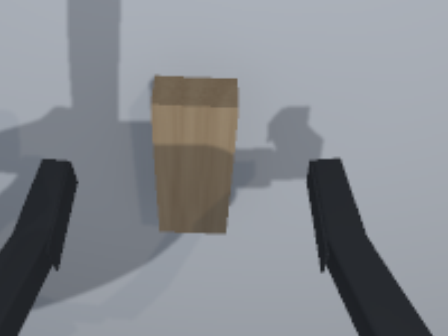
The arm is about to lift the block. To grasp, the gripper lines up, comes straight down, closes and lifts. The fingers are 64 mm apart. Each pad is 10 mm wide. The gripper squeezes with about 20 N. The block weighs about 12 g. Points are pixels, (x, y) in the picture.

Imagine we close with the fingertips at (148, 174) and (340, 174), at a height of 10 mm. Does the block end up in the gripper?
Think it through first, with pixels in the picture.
Way in: clear.
The fingers overlap it by 3 mm from their tips.
Width at the pads: 23 mm
Once gripped, the pads press on it head-on.
Weight: about 12 g
Center of mass: (193, 165), 2 mm horizontally from the middle of where it's gripped
The pads can hold that.
Answer: Yes
